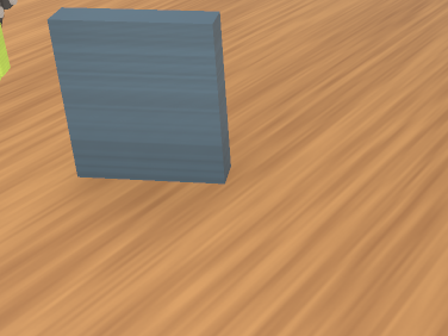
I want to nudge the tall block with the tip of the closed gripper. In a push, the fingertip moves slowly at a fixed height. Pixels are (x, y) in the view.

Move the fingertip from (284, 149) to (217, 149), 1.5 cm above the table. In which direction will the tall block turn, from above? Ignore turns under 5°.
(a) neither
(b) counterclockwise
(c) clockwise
a
